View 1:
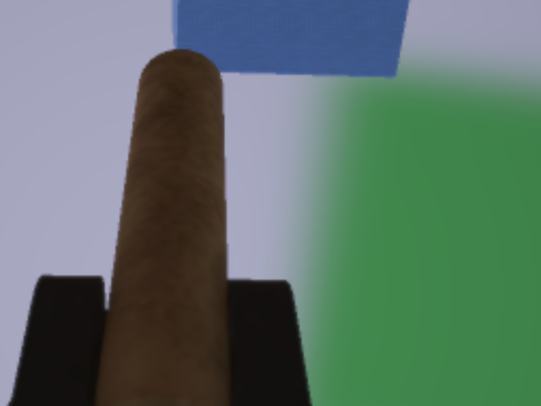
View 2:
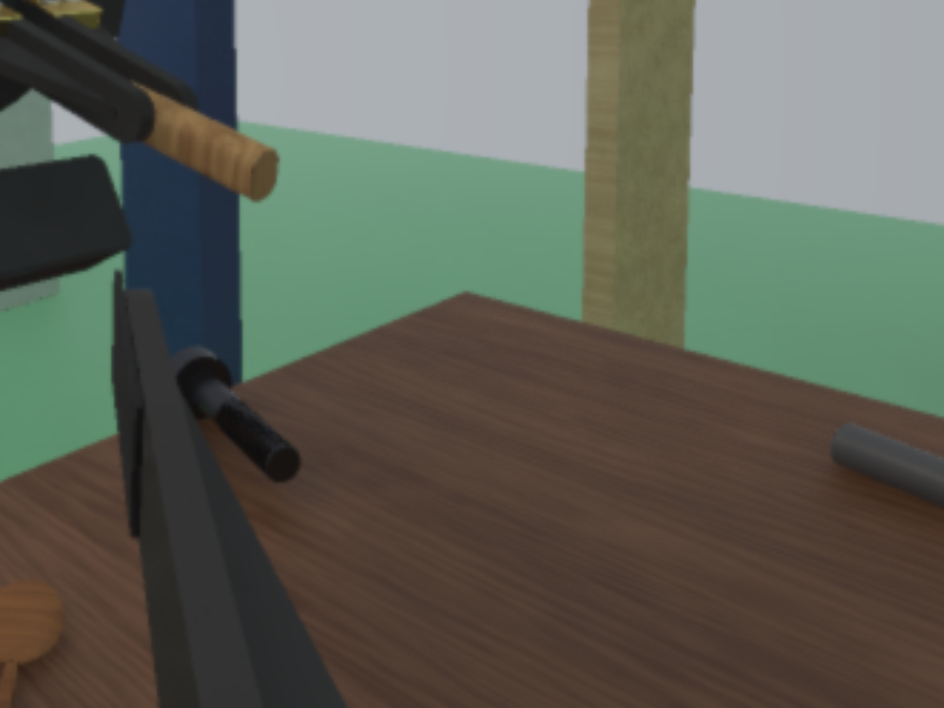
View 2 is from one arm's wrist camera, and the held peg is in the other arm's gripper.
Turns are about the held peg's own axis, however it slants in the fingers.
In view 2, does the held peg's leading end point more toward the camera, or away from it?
Toward

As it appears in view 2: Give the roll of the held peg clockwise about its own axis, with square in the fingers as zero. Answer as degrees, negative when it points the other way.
-8.2

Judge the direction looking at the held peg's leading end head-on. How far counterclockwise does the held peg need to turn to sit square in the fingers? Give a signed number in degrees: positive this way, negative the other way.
-8.2
